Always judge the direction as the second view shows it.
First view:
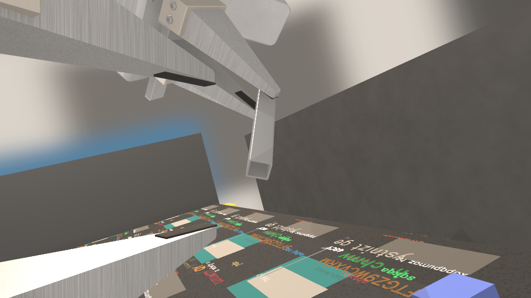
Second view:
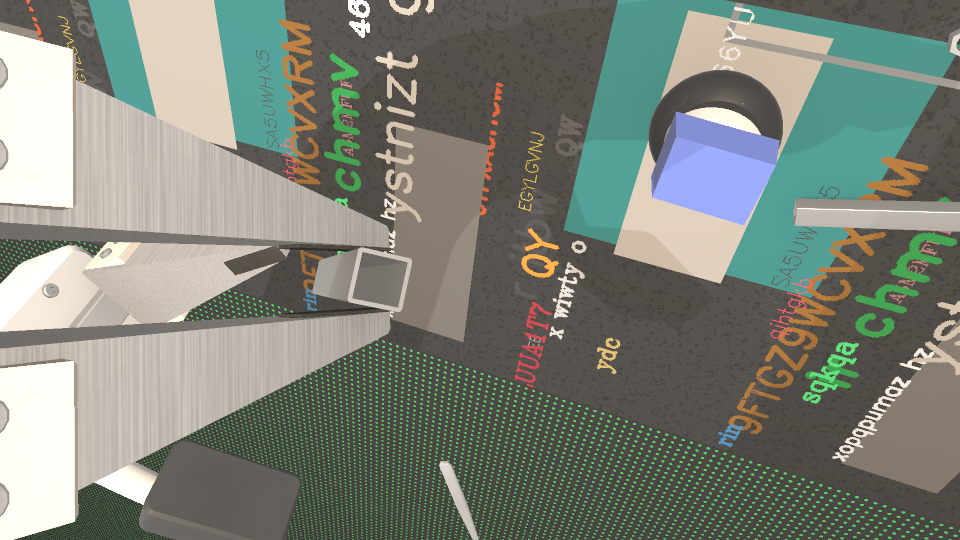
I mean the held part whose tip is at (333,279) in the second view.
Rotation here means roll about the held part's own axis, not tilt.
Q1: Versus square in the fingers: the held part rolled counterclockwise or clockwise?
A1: Clockwise
